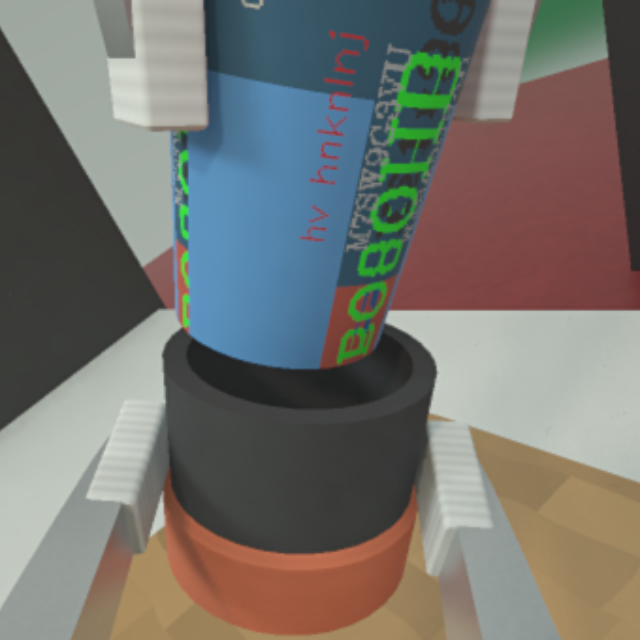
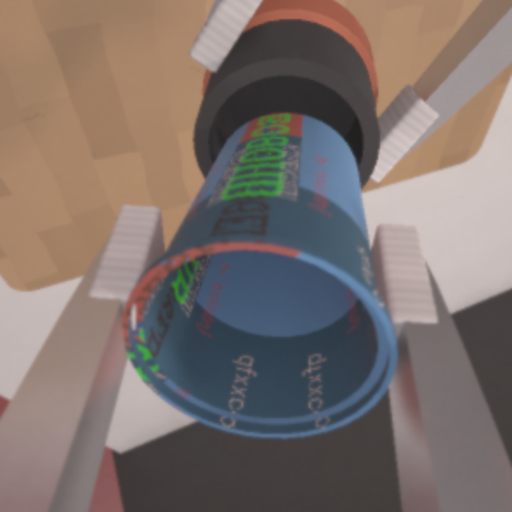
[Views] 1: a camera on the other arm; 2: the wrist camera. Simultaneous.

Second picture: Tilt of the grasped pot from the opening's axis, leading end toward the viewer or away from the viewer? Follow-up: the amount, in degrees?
away, 5 degrees

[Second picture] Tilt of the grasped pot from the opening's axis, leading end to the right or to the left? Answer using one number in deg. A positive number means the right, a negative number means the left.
3

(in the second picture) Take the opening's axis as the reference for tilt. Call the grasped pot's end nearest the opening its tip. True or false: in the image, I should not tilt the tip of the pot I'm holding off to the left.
False

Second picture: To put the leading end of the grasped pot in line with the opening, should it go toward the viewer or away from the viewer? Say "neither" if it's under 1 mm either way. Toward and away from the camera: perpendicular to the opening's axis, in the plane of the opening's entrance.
toward

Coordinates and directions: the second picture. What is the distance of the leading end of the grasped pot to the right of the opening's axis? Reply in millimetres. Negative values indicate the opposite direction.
1

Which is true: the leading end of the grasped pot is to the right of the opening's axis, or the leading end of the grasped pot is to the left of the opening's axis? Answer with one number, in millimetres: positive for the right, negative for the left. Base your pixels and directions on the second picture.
1
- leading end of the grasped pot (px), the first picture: (278, 317)
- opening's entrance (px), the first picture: (299, 353)
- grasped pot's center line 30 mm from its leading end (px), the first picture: (311, 94)
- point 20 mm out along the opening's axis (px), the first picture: (309, 214)
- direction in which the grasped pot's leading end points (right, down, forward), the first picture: [-0.14, 0.80, 0.59]
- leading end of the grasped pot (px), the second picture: (286, 180)
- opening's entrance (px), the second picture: (285, 149)
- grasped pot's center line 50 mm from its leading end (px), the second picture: (257, 343)
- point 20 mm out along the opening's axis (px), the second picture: (281, 204)
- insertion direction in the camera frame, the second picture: [0.09, -0.67, 0.73]
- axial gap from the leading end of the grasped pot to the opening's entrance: 4 mm
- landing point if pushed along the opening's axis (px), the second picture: (286, 170)
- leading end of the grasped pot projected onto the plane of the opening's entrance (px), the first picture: (277, 340)
